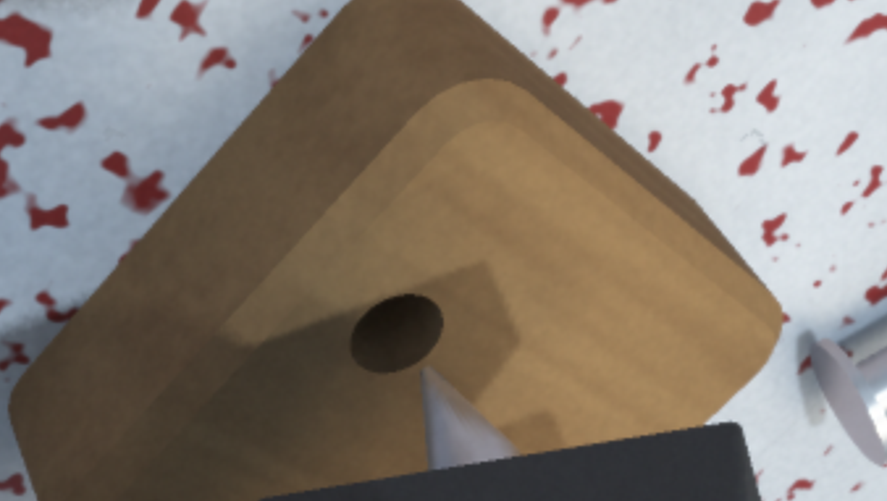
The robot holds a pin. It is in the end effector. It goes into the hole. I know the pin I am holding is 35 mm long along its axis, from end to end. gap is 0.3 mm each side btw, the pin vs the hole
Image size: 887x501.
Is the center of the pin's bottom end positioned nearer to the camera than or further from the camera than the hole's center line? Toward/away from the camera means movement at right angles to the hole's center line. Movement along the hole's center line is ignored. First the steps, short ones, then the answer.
Tip at (426, 371), hole at (397, 334)
Gap along the axis ≈ 6.5 mm
Pushed straight in, it lands at (385, 301)
Its miss has a component of 33.7 px nearer to the camera
Scale that way ≈ 12.02 px/mm
Offset = 33.7 / 12.02 = 2.8 mm
Answer: nearer
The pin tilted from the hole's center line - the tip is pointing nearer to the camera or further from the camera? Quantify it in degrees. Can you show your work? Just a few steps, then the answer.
Tip at (426, 371)
10 mm back along its center line: (488, 500)
If it were straight, that would be at (497, 488)
The difference has a component of 5.9 px further from the camera
At about 11.63 px/mm, that's 5.9 / 11.63 = 0.5 mm
Its rear end leans asin(0.5 / 10) = 3° that way, so its tip points nearer to the camera
Answer: 3° nearer
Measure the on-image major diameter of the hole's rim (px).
100
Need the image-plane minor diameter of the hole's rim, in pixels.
71
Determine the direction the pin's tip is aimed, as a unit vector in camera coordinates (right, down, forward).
[-0.37, -0.75, 0.55]
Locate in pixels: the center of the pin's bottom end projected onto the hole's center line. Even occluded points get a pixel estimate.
(437, 403)
